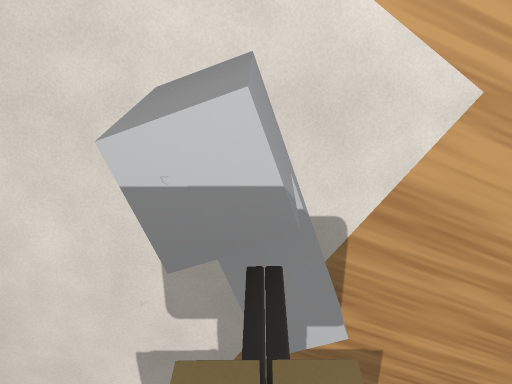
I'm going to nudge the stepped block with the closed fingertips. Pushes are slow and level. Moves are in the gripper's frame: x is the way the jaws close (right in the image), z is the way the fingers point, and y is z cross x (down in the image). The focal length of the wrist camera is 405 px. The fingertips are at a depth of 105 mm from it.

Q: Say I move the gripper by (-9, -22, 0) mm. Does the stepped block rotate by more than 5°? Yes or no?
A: No

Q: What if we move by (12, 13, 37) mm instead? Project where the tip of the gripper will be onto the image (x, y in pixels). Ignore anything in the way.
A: (297, 255)

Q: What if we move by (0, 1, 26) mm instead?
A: (264, 246)
